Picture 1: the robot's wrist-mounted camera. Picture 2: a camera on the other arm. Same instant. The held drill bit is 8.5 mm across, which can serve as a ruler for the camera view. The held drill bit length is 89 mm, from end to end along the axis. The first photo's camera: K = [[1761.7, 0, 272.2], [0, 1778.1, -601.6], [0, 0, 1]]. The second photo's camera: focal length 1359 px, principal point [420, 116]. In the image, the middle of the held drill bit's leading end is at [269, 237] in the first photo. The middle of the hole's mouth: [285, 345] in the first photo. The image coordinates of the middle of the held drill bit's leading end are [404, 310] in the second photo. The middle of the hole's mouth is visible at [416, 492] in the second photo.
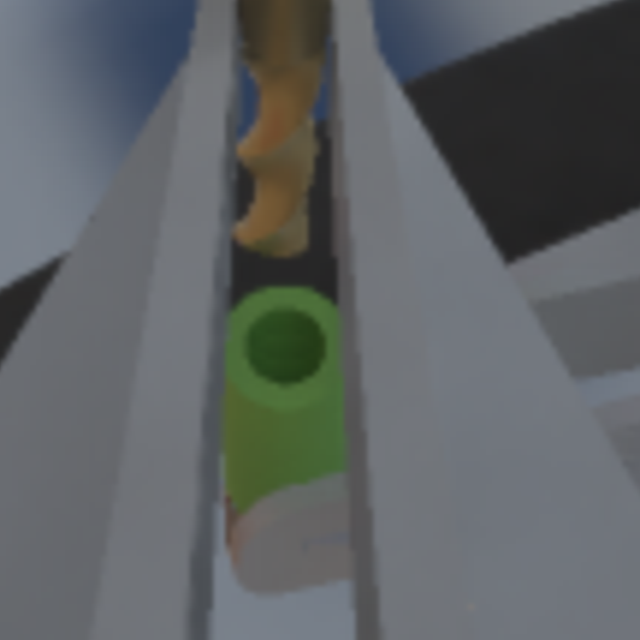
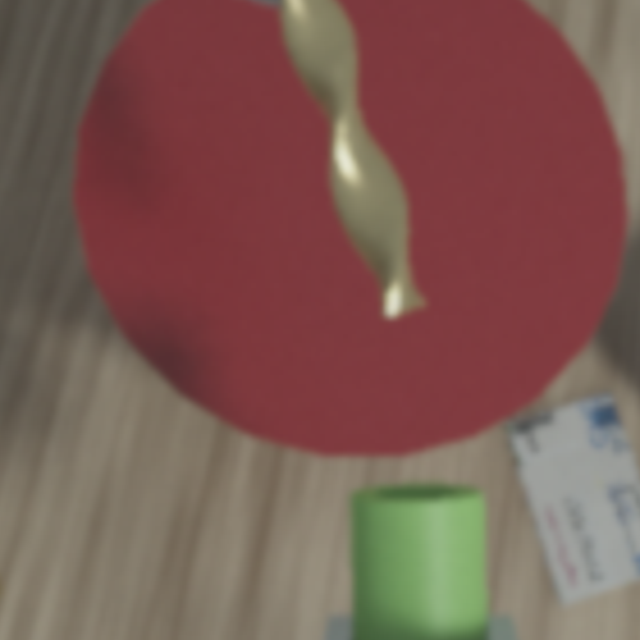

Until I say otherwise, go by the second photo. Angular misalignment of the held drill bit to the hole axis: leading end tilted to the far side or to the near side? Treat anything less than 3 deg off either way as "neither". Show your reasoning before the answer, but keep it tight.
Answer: If it were straight, the held drill bit would be seen about 89° from end-on
It's seen about 93° from end-on
Its back end leans 93 - 89 = 4° to the far side, so its leading end points to the near side
Final answer: near side

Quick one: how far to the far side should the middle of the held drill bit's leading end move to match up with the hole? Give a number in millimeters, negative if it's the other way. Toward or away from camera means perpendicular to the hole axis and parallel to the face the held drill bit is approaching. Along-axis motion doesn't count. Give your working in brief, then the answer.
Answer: The second photo: leading end at [404, 310], hole at [416, 492]
The first photo: leading end at [269, 237], hole at [285, 345]
Let g be the gap along the axis, d the offset away from the second photo's camera, and s the offset to the right in the second photo
s ≈ -1.0 mm
In the second photo it looks 21.2 mm out along the axis: 0.99 g + 0.14 d = 21.2
In the first photo it looks -1.8 mm across the axis (right is positive): -0.95 d - 0.32 s = -1.8
Solving: g = 21.1 mm, d = 2.2 mm
Final answer: -2.2

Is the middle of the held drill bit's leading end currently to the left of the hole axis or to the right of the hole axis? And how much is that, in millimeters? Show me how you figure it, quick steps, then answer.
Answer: Leading end at [404, 310], hole at [416, 492]
Gap along the axis ≈ 21.1 mm
Pushed straight in, it lands at [407, 489]
Its miss has a component of 8.7 px left
Scale that way ≈ 8.47 px/mm
Offset = 8.7 / 8.47 = 1.0 mm
Final answer: 1.0 mm left

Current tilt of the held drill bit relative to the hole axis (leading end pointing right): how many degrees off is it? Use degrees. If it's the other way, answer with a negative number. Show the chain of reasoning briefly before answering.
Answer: Leading end at [404, 310]
30 mm back along its center line: [332, 79]
If it were straight, that would be at [399, 65]
The difference has a component of 67.8 px left
At about 8.05 px/mm, that's 67.8 / 8.05 = 8.4 mm
Its back end leans asin(8.4 / 30) = 16° that way, so its leading end points right
Final answer: 16
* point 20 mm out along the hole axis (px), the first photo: [285, 230]
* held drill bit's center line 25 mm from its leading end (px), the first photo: [275, 140]
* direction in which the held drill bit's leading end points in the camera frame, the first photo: [-0.03, 0.72, 0.69]
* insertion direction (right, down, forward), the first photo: [0.00, 0.89, 0.46]
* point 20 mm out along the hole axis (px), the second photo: [412, 320]
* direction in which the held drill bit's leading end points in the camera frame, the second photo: [0.30, 0.94, -0.18]
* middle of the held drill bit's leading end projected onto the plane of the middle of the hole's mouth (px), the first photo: [270, 359]

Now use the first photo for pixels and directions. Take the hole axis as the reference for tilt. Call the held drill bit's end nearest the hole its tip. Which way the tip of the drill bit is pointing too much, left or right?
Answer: It points too much to the left.

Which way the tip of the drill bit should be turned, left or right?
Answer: It should be turned to the right.

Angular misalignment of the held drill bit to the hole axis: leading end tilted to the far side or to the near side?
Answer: far side

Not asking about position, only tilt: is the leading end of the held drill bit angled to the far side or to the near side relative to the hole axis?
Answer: far side
